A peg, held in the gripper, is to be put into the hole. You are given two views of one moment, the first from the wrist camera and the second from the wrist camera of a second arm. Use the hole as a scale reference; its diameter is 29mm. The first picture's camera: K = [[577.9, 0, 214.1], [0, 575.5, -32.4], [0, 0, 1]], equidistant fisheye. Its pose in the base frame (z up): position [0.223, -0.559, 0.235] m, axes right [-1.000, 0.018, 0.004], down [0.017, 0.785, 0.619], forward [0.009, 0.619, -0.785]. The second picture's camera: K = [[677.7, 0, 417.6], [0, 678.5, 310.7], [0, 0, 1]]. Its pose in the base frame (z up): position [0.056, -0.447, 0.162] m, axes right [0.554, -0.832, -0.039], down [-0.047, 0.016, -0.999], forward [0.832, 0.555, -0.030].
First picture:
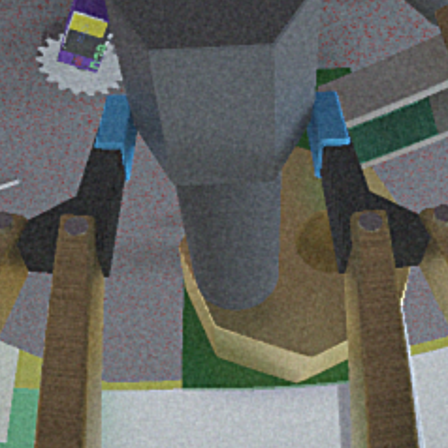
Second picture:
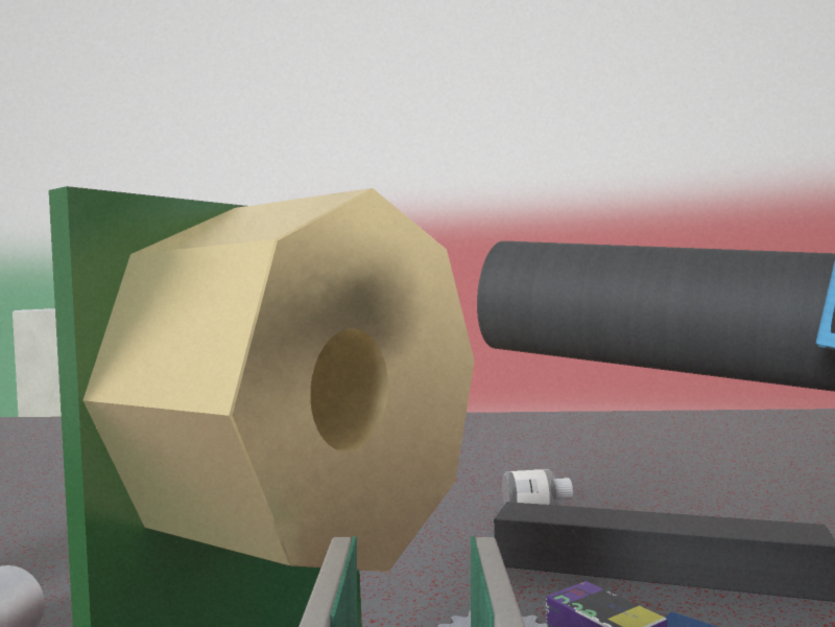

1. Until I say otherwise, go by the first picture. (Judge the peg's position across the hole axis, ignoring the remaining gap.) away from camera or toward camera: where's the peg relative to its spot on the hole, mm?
toward camera, 30 mm
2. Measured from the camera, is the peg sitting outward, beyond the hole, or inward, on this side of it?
Inward
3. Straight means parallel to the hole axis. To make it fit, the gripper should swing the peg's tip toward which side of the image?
Left
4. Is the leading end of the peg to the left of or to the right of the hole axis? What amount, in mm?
32 mm left
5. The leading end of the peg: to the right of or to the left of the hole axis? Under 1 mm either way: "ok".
Left
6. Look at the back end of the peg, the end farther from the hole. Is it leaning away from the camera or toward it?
Away
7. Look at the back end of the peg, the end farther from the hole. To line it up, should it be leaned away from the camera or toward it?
Toward it
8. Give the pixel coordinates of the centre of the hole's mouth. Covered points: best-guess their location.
(331, 240)
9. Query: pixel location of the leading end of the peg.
(236, 273)
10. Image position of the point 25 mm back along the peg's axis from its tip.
(233, 238)
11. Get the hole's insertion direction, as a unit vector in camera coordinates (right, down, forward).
[0.02, 0.79, 0.62]
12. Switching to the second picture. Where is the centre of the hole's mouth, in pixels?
(352, 389)
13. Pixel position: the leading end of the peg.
(500, 294)
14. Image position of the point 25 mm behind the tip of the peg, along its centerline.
(593, 302)
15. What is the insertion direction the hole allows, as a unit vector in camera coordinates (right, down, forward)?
[-0.83, 0.02, 0.55]
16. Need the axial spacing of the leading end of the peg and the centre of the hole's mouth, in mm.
21
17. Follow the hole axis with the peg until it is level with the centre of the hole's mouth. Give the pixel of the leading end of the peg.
(434, 297)
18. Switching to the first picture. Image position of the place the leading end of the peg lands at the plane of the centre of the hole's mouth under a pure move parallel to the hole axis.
(235, 292)
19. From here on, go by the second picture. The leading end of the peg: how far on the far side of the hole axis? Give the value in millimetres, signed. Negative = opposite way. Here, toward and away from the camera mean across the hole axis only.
+36
